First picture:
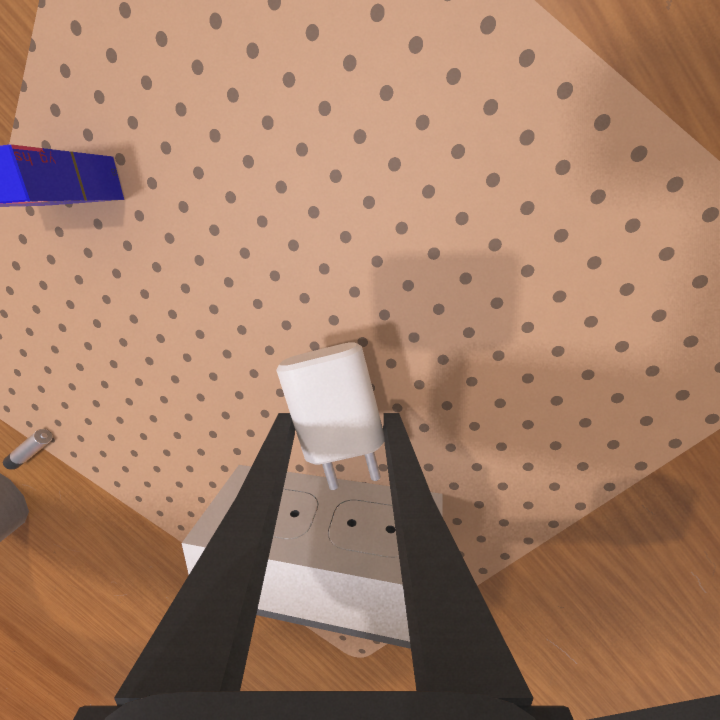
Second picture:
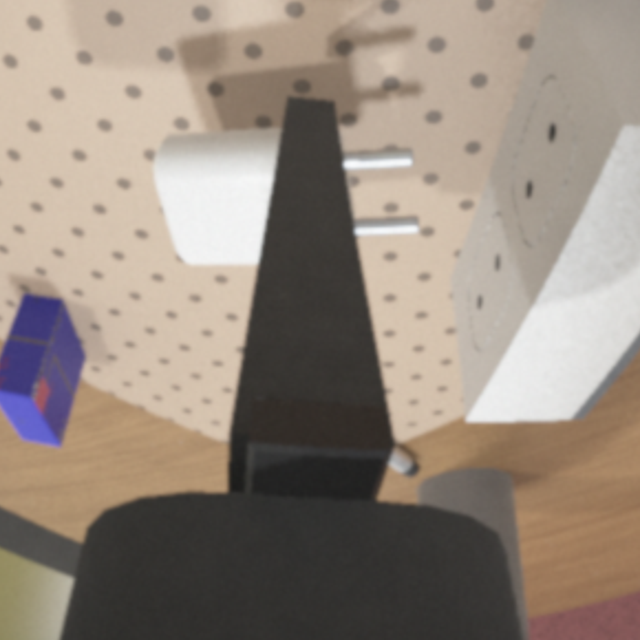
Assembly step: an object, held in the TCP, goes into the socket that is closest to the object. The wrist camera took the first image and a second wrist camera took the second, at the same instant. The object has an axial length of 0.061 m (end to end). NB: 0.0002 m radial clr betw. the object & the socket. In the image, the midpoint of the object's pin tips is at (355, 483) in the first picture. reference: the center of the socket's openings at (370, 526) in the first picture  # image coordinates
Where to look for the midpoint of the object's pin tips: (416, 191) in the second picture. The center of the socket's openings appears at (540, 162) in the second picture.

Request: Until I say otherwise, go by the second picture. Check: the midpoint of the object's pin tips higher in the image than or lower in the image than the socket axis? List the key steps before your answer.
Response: Tip at (416, 191), socket at (540, 162)
Gap along the axis ≈ 30.7 mm
Pushed straight in, it lands at (537, 200)
Its miss has a component of 38.7 px toward the bottom of the picture
Scale that way ≈ 4.08 px/mm
Offset = 38.7 / 4.08 = 9.5 mm
Final answer: Lower
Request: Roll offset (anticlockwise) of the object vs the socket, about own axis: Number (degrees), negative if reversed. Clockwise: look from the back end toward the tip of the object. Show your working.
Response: Across its tip, its midline runs from (412, 148) to (419, 230)
Matched to the socket, that would run from (411, 155) to (419, 224)
So it's rolled about 12° anticlockwise
Final answer: 12
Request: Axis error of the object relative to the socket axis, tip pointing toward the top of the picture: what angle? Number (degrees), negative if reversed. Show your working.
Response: Tip at (416, 191)
50 mm back along its center line: (215, 199)
If it were straight, that would be at (203, 169)
The difference has a component of 30.4 px toward the bottom of the picture
At about 4.11 px/mm, that's 30.4 / 4.11 = 7.4 mm
Its back end leans asin(7.4 / 50) = 9° that way, so its tip points toward the top of the picture
Final answer: 9
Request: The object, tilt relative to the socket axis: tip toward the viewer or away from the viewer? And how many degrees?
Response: Toward, 14 degrees
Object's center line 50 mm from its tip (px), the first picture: (325, 378)
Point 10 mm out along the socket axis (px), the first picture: (371, 510)
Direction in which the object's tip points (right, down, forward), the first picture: [0.25, 0.94, 0.24]
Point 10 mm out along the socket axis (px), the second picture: (502, 158)
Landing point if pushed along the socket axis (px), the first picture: (354, 534)
